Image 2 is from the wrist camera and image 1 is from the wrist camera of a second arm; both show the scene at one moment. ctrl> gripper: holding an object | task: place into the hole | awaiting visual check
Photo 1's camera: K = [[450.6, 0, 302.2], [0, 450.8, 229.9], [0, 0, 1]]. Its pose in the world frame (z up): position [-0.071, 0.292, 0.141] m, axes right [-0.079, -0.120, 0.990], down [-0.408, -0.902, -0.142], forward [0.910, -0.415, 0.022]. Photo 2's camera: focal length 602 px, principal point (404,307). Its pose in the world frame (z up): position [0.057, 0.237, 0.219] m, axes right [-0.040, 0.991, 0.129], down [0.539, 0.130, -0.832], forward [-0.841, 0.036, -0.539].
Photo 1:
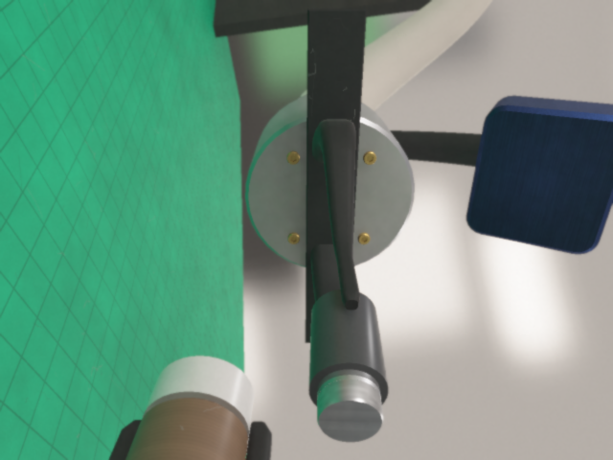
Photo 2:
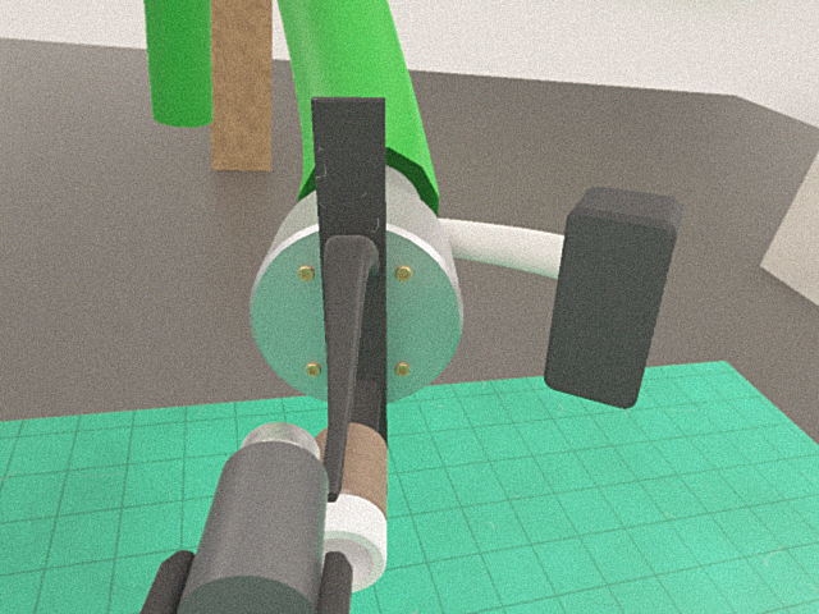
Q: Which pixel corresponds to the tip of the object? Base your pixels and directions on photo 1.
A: (350,422)

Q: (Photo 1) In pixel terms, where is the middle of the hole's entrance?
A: (205,391)

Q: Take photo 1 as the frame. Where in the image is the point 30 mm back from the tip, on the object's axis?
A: (343,315)

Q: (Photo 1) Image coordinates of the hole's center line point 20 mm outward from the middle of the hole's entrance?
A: (224,319)

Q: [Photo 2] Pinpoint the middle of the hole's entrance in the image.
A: (338,563)

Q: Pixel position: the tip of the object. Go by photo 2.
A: (280,452)

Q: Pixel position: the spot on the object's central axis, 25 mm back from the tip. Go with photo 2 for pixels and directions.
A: (255,586)

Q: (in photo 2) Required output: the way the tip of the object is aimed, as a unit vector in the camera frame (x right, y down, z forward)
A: [-0.06, -0.44, 0.90]

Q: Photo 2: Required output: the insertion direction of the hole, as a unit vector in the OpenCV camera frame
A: [-0.01, -0.46, 0.89]

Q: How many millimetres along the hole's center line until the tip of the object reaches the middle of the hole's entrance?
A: 0 mm

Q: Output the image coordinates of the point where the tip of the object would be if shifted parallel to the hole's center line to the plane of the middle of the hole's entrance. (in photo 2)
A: (281,450)

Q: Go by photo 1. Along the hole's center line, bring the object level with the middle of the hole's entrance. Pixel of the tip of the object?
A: (350,424)

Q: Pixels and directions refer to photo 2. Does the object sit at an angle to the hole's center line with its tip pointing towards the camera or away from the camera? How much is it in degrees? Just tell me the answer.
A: Away, 2.1°

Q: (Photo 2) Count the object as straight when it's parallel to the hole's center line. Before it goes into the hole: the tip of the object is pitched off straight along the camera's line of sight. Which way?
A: Away from the lens

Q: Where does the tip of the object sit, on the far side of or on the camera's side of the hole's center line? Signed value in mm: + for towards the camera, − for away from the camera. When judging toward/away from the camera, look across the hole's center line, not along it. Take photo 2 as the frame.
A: 24

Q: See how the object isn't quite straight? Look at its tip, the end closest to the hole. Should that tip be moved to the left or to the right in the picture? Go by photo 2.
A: Right

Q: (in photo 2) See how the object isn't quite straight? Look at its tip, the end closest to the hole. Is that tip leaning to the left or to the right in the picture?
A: Left

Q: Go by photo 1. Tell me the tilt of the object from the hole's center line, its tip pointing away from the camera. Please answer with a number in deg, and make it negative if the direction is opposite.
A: 2.7

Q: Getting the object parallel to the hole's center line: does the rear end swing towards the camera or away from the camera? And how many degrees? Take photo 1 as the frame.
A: Away, 2.7°

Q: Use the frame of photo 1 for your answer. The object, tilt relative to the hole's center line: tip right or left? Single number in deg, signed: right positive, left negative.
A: -1.5

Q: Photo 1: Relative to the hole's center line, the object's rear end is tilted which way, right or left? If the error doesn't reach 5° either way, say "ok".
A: ok
